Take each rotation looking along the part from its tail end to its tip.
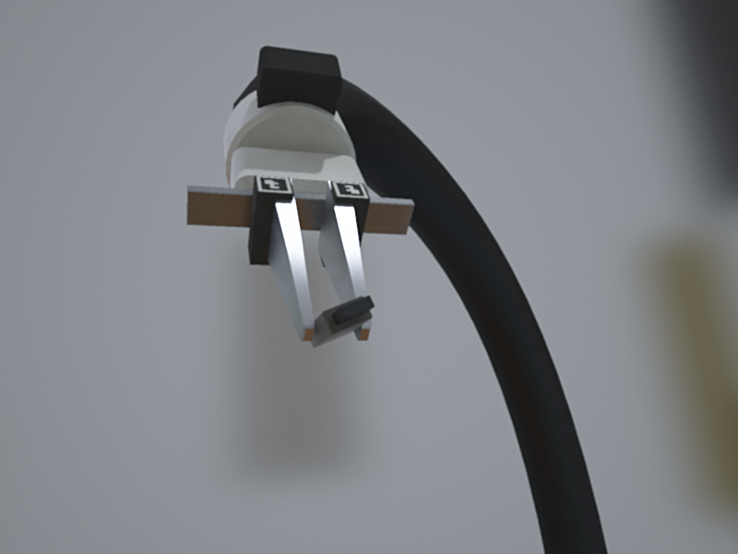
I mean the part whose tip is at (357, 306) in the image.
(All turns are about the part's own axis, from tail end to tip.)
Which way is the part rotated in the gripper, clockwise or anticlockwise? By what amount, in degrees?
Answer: clockwise, 21.8°
